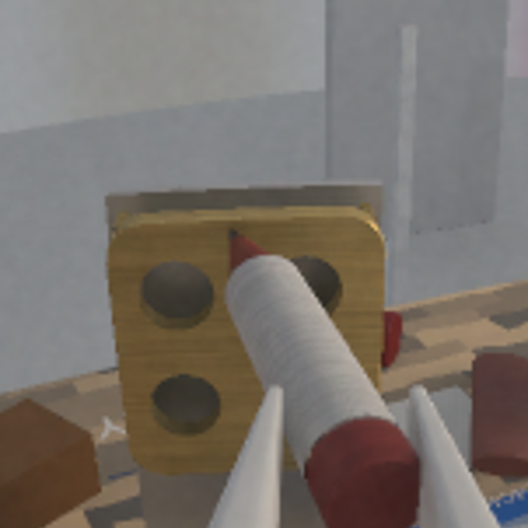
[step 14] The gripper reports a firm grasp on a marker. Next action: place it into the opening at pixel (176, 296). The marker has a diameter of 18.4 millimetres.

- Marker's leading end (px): [231, 232]
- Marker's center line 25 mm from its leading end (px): [251, 268]
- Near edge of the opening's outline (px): [178, 261]
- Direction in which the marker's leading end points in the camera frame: [-0.28, -0.53, 0.80]
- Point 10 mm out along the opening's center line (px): [174, 312]
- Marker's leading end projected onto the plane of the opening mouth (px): [231, 229]
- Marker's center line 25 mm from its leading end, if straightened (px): [230, 268]

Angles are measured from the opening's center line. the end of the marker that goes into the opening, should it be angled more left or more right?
right

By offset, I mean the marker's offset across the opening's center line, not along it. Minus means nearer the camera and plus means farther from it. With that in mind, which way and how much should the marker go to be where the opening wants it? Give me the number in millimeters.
+21 mm

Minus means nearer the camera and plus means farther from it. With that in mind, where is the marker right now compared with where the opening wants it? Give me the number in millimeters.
-21 mm
